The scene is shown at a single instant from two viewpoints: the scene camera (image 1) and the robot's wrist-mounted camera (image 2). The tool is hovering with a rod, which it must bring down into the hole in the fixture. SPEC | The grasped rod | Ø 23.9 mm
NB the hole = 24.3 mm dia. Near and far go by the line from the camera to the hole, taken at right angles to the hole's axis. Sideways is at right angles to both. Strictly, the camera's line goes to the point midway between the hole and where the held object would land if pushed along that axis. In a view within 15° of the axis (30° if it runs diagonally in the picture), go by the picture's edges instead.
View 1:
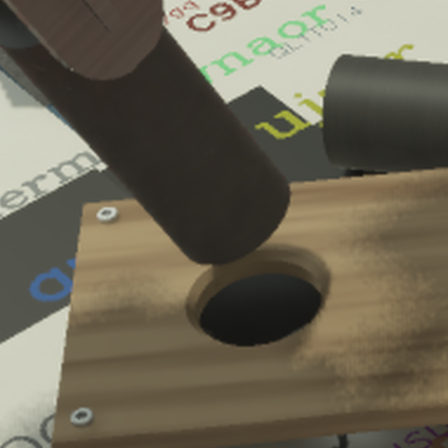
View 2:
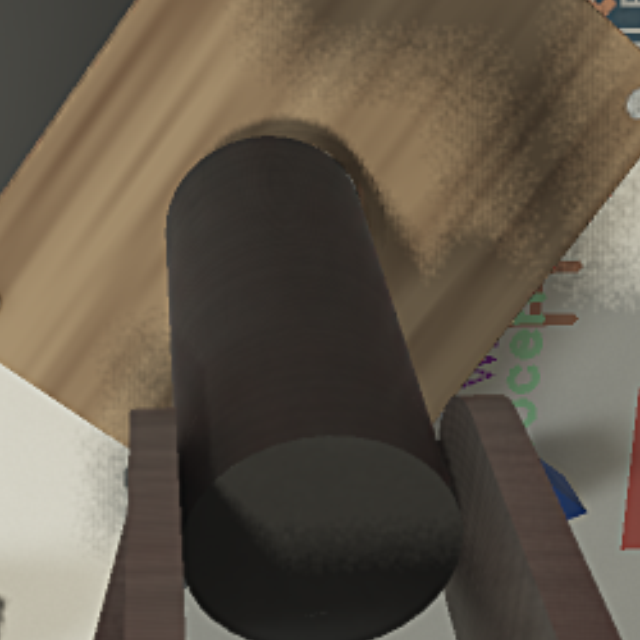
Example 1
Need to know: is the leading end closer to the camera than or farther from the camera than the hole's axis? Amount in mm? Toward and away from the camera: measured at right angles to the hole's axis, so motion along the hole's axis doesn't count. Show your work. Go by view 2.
View 2: leading end at [263, 229], hole at [287, 235]
View 1: leading end at [235, 215], hole at [257, 296]
Let g be the gap along the axis, d the offset away from view 2's camera, and s the offset downward in view 2
s ≈ 0.8 mm
In view 2 it looks -2.8 mm out along the axis: 0.28 g + 0.96 d - 0.01 s = -2.8
In view 1 it looks 15.8 mm out along the axis: 0.76 g - 0.65 d + 0.05 s = 15.8
Solving: g = 14.6 mm, d = -7.2 mm
=> closer, 7.2 mm

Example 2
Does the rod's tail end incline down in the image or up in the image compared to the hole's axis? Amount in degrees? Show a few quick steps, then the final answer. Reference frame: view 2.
Leading end at [263, 229]
50 mm back along its center line: [308, 480]
If it were straight, that would be at [399, 309]
The difference has a component of 197.1 px down in the image
At about 11.41 px/mm, that's 197.1 / 11.41 = 17.3 mm
Its tail end leans asin(17.3 / 50) = 20° that way, so its leading end points up in the image
=> down, 20 degrees
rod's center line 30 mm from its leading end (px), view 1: [146, 110]
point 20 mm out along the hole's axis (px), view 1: [236, 216]
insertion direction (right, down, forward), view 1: [0.05, 0.68, 0.73]
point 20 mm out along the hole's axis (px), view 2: [328, 258]
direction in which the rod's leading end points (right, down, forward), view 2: [-0.03, -0.60, 0.80]
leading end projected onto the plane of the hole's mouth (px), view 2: [238, 214]
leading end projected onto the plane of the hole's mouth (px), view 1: [249, 272]

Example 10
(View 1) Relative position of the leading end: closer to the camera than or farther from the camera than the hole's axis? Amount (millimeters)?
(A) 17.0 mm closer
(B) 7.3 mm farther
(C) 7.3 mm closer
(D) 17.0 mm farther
B

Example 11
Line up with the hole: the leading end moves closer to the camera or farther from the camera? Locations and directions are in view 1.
closer
